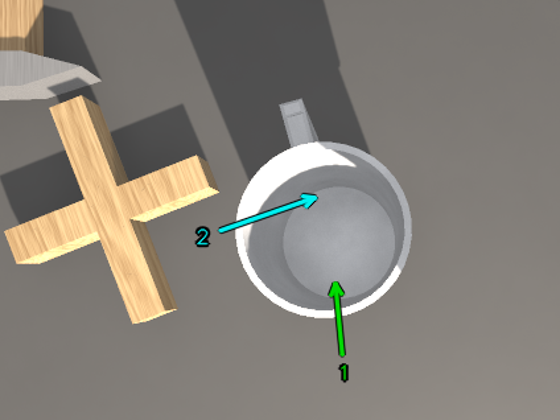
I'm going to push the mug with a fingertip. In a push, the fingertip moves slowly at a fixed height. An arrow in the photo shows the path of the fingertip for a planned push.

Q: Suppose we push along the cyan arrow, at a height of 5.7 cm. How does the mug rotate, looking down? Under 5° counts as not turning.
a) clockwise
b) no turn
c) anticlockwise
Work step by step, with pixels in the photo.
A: The push goes from (220, 230) to (314, 197).
In the photo, it goes mostly right.
The center of mass is at (331, 228).
The push's line passes above the center of mass.
Pushing right, above the center of mass, turns it clockwise.
Answer: a
